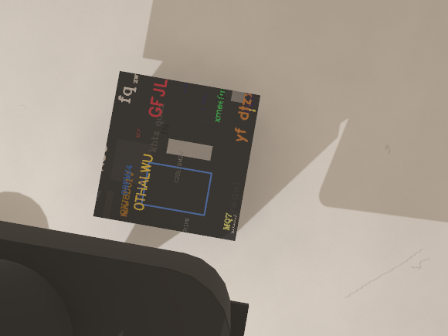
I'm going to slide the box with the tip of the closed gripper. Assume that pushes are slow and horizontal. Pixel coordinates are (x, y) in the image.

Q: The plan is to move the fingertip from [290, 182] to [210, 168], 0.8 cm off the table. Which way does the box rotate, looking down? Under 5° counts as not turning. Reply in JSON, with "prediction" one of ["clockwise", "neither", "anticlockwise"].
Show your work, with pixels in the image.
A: In the image, it goes mostly left.
The center of mass is at [182, 160].
The push's line passes through the center of mass.
Pushing left, through the center of mass, slides it with almost no turn.
Answer: {"prediction": "neither"}
